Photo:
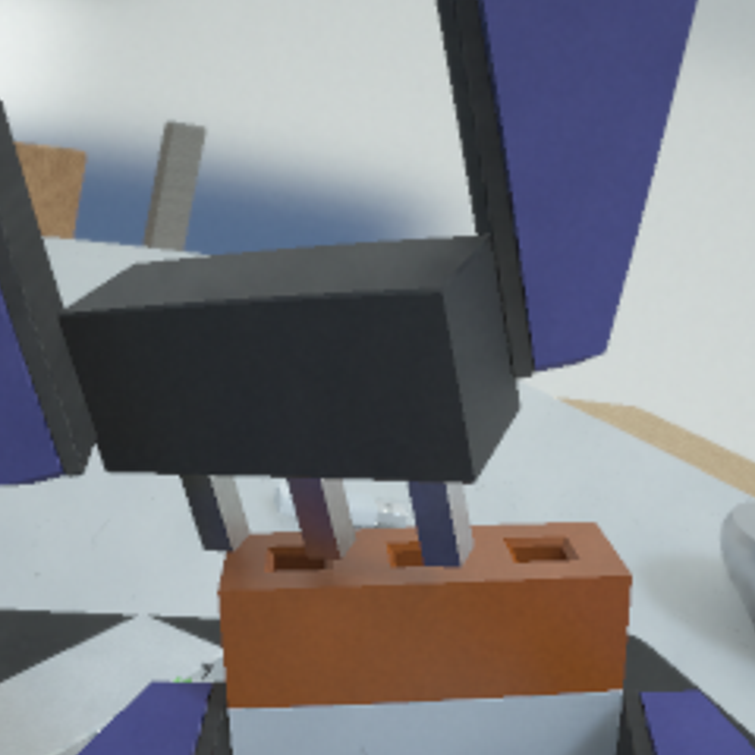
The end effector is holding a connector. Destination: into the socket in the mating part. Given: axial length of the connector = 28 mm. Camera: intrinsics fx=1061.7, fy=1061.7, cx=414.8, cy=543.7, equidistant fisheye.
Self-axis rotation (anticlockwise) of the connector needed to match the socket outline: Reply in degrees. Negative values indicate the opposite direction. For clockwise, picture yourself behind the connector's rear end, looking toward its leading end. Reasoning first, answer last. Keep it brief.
Across its leading end, its midline runs from (212, 540) to (467, 556)
Matched to the socket, that would run from (193, 576) to (473, 519)
So it's rolled about 27° clockwise
Answer: 27
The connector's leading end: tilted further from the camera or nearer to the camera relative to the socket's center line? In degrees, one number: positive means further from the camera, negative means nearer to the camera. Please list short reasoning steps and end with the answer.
If it were straight, the connector would be seen about 69° from end-on
It's seen about 59° from end-on
Its rear end leans 69 - 59 = 10° nearer to the camera, so its leading end points further from the camera
Answer: 10
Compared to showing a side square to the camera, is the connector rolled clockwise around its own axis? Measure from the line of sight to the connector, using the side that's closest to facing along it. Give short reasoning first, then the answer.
Across its leading end, its midline runs from (212, 540) to (467, 556)
Square to the camera, that would run from (193, 584) to (471, 512)
So it's rolled about 33° clockwise
Answer: Yes
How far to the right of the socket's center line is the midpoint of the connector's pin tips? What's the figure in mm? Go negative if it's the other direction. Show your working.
Leading end at (332, 548), socket at (421, 553)
Gap along the axis ≈ 1.7 mm
Pushed straight in, it lands at (332, 564)
Its miss has a component of 88.8 px to the left
Scale that way ≈ 10.29 px/mm
Offset = 88.8 / 10.29 = 8.6 mm
Answer: -8.6
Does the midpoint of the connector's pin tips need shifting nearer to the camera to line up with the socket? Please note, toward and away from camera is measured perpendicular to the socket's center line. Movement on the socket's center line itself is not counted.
No
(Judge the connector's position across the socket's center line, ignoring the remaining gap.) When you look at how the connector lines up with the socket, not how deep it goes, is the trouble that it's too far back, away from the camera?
No
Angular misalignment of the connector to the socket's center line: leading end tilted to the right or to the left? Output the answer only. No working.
Right
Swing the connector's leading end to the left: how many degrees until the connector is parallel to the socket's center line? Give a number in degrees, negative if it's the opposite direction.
10
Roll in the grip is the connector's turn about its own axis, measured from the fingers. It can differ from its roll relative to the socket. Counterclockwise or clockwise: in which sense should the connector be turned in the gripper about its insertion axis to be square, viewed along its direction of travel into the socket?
Counterclockwise
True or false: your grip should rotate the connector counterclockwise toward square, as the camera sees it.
True
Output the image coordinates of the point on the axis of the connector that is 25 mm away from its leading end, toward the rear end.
(270, 303)
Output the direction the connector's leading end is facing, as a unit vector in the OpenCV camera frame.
[0.17, 0.83, 0.53]
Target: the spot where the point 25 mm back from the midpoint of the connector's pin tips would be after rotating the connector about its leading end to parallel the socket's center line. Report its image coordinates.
(324, 286)
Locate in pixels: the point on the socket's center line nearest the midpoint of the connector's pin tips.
(421, 537)
